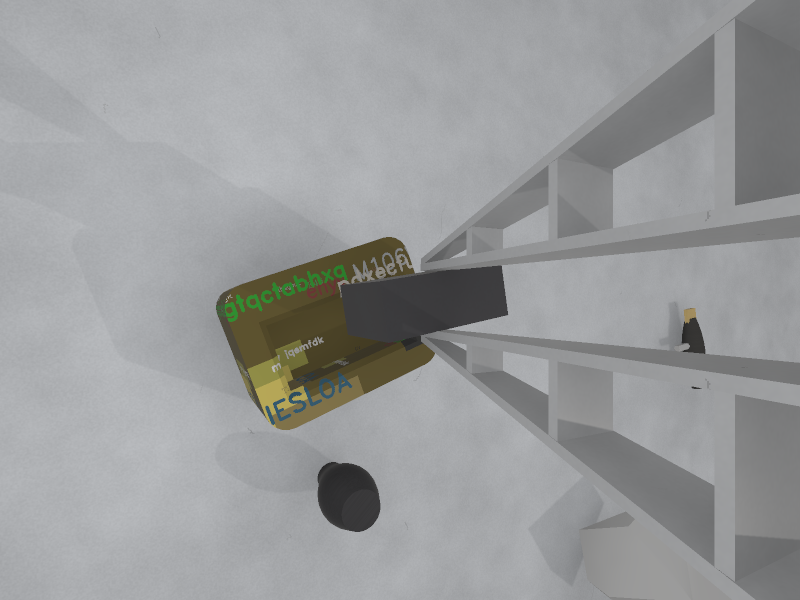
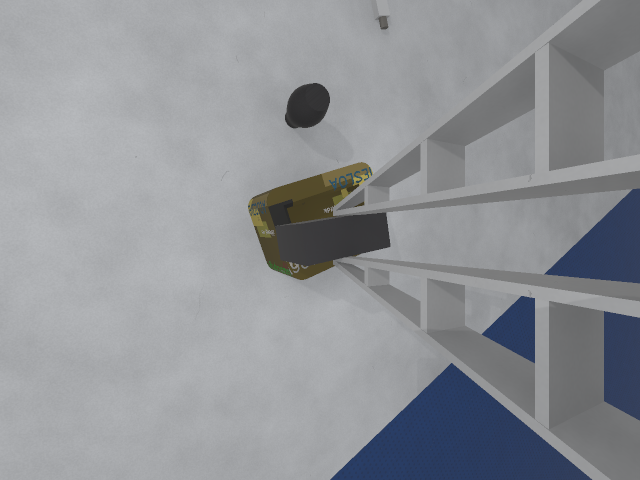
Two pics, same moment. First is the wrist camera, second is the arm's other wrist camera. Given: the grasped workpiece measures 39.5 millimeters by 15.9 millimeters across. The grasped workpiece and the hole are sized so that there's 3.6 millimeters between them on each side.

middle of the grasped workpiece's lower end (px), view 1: [399, 299]
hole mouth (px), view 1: [344, 332]
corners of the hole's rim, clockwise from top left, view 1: [267, 325], [391, 278], [411, 338], [292, 392]
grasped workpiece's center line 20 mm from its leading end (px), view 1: [429, 299]
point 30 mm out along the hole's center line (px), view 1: [379, 337]
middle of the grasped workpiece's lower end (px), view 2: [316, 236]
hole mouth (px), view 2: [332, 215]
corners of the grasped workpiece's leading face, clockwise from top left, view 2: [275, 226], [348, 214], [352, 244], [280, 260]
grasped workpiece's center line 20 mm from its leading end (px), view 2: [336, 236]
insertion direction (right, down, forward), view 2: [-0.44, -0.02, 0.90]
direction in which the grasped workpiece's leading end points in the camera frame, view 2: [-0.44, 0.00, 0.90]
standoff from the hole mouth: 11.3 mm
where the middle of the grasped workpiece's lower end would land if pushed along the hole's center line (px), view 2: [306, 235]
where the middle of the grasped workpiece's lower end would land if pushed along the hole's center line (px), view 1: [385, 300]
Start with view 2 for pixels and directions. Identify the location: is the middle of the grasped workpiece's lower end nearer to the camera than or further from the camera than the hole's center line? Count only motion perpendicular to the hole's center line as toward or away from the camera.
nearer
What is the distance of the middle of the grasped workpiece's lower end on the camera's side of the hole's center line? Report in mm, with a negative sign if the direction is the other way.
15.9
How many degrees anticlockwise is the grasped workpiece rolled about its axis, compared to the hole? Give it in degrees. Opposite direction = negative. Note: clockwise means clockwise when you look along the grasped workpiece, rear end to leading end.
-10
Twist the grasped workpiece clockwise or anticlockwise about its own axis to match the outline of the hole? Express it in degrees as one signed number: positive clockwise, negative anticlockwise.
-10
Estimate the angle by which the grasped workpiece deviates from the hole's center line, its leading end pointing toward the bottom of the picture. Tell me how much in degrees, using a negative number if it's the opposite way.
1
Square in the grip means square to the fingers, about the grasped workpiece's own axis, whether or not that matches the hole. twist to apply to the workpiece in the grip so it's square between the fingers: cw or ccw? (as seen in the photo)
cw
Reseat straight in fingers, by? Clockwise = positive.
+10°
